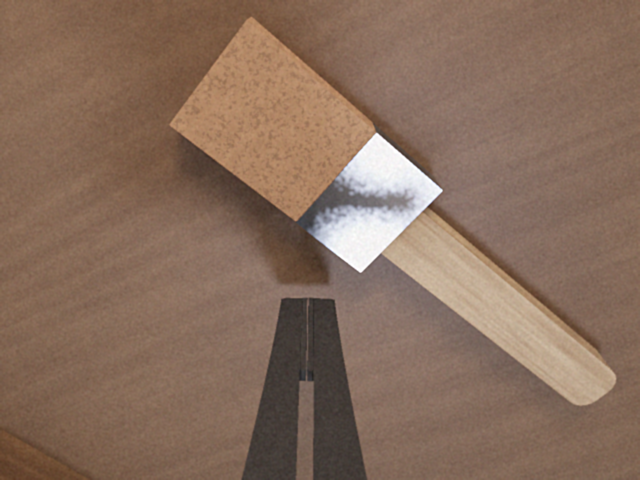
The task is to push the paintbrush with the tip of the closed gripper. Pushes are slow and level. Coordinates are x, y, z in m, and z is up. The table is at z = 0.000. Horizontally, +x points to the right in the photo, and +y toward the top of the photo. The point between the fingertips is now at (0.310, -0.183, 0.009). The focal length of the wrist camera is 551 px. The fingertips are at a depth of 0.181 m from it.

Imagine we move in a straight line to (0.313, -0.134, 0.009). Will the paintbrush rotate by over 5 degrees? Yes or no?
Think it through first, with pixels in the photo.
The push goes from (307, 302) to (316, 158).
In the photo, it goes mostly up.
The center of mass is at (401, 227).
The push's line passes left of the center of mass.
Pushing up, left of the center of mass, turns it clockwise.
Answer: Yes

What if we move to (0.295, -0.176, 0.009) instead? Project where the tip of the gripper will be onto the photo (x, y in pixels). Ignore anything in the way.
(259, 283)

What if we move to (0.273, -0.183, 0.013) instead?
(193, 309)

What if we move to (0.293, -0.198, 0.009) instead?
(257, 340)

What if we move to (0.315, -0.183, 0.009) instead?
(323, 302)
